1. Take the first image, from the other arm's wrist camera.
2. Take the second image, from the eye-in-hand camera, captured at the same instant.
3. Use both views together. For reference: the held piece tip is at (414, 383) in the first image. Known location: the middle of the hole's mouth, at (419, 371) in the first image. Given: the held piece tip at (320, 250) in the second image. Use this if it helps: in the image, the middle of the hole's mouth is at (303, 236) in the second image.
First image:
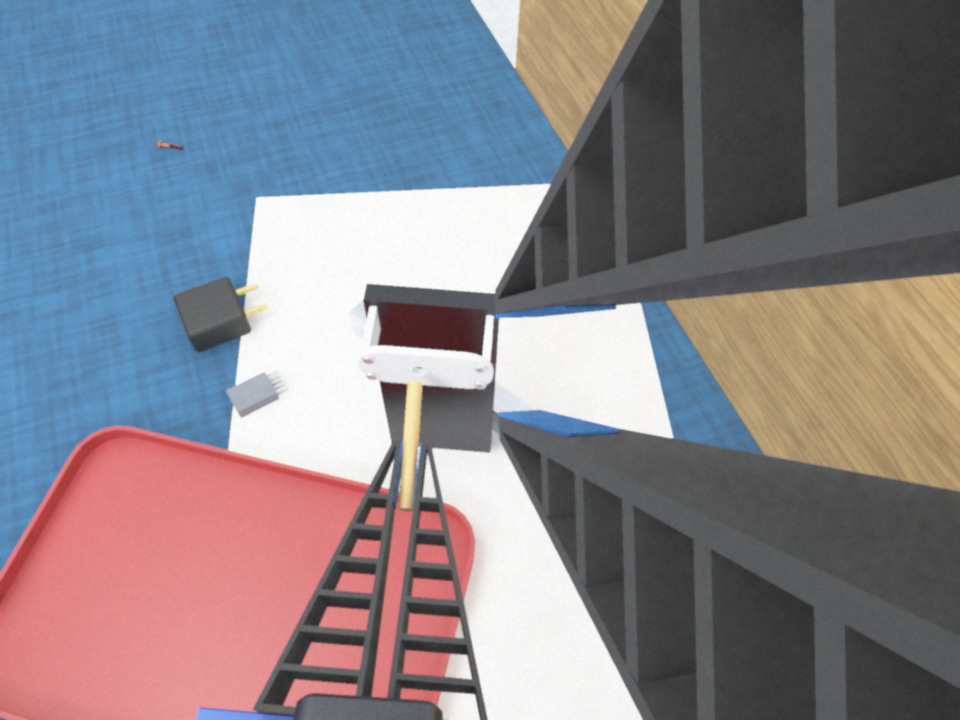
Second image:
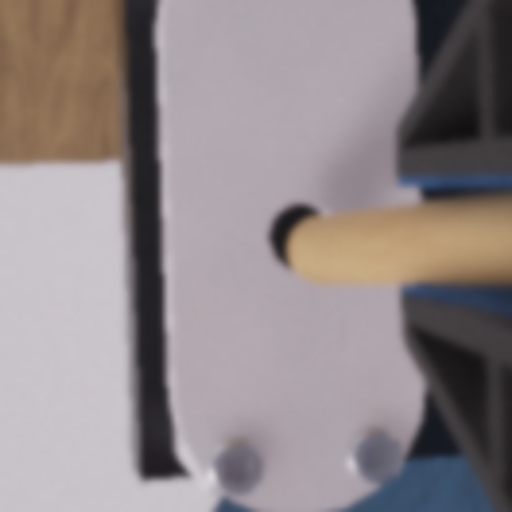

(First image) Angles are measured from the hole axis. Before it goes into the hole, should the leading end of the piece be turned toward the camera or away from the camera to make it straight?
away
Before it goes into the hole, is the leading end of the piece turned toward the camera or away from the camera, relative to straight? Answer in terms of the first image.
toward
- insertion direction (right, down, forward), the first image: [0.08, -0.84, 0.53]
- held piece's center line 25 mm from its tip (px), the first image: (411, 438)
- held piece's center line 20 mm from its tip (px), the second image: (402, 245)
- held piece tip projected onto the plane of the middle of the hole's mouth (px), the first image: (416, 371)
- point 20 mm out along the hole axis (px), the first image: (413, 411)
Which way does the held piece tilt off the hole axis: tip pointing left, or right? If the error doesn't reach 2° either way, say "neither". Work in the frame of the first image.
left
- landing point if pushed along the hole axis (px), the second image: (305, 246)
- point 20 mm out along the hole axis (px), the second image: (356, 246)
